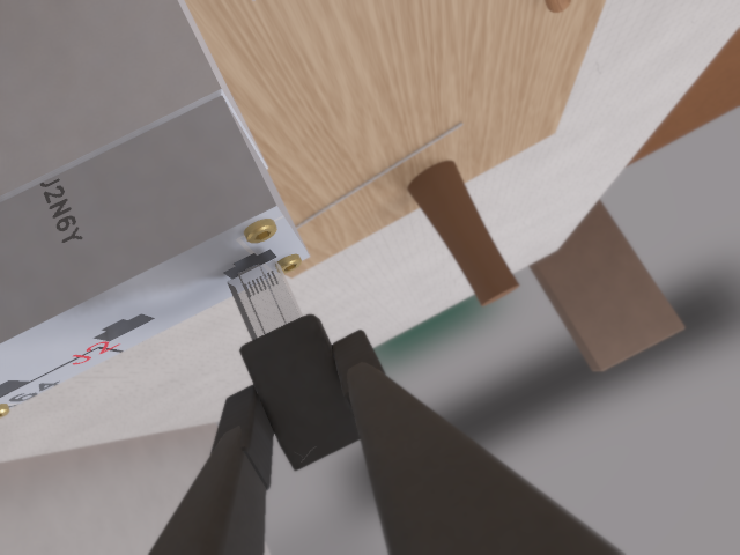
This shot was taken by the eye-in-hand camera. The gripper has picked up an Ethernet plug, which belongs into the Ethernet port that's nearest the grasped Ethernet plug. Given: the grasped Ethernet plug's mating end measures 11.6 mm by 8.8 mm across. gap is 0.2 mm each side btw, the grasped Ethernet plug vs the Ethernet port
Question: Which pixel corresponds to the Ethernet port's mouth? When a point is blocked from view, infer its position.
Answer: (250, 264)
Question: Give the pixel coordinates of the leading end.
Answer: (253, 272)
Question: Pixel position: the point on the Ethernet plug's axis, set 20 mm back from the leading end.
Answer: (289, 352)
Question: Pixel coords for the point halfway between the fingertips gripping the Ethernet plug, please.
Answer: (303, 380)
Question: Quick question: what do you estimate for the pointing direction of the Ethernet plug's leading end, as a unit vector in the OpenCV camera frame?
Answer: [-0.43, -0.88, 0.18]
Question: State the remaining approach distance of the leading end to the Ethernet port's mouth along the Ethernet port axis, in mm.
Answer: 2.8 mm
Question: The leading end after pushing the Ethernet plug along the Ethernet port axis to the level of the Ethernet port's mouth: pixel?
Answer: (249, 262)
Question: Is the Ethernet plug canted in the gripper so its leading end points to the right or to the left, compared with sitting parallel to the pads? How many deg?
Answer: 1° right
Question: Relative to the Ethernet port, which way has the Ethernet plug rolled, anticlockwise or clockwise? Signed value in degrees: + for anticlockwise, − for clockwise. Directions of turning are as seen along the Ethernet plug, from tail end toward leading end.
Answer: 0
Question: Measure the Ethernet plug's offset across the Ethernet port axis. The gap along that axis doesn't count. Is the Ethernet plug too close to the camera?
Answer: Yes.
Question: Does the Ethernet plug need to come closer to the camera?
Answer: No.
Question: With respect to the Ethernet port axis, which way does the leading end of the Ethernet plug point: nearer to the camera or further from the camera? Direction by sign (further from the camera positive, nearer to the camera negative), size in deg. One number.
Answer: -3
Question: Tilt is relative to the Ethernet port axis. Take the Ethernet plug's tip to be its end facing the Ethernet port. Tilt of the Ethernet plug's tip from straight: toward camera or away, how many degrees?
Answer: Toward, 3°
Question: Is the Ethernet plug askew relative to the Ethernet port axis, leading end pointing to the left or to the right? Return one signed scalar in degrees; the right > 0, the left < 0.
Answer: 1
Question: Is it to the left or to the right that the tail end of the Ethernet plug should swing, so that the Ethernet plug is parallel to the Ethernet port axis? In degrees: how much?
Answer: 1° right
